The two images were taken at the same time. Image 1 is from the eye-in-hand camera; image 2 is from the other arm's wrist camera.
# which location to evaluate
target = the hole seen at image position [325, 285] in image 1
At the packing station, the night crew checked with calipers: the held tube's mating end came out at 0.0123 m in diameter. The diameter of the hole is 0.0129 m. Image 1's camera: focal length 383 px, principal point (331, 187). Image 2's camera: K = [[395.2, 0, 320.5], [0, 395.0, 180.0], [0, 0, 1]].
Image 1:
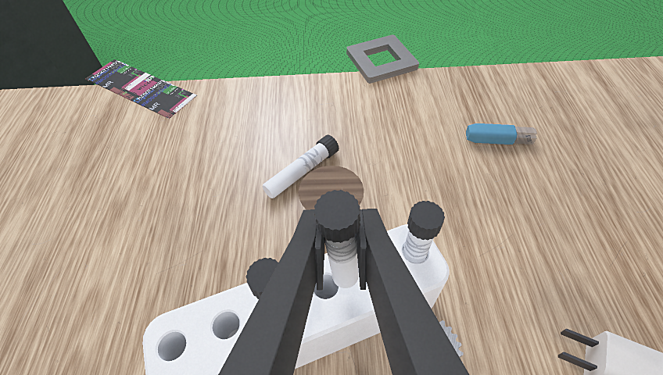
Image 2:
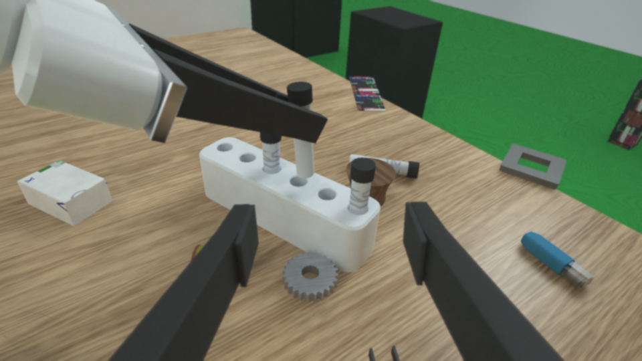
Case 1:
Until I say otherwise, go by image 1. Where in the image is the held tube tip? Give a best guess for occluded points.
(345, 276)
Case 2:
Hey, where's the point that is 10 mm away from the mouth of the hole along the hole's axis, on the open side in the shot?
(324, 277)
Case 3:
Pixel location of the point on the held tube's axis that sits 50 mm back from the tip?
(339, 228)
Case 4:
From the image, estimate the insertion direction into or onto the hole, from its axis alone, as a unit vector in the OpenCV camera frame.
[0.03, 0.59, 0.80]
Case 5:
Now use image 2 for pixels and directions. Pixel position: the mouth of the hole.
(298, 180)
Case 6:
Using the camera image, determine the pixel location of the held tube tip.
(305, 173)
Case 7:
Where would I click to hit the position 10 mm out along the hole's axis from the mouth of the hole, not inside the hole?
(298, 169)
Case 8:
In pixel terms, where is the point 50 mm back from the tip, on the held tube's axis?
(300, 107)
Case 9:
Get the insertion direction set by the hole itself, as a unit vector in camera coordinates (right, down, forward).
[-0.04, 0.81, 0.59]
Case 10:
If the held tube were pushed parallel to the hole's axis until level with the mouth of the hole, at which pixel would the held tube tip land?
(305, 187)
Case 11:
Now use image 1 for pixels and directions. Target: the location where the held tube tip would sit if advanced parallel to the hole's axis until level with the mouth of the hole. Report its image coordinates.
(345, 286)
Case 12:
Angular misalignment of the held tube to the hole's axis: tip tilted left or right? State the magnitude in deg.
Right, 3 degrees
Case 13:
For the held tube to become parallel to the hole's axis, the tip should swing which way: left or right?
Left
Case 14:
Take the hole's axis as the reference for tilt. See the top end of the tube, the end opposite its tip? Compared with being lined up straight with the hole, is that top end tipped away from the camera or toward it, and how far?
Toward the camera, 3 degrees.
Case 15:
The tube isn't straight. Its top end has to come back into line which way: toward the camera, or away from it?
away
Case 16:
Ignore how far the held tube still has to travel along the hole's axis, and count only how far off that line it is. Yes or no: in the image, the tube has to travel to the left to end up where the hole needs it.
Yes
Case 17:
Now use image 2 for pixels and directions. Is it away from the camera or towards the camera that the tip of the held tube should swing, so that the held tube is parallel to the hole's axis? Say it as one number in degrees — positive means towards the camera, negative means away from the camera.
-1
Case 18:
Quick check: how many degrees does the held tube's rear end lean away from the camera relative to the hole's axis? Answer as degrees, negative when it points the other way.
1
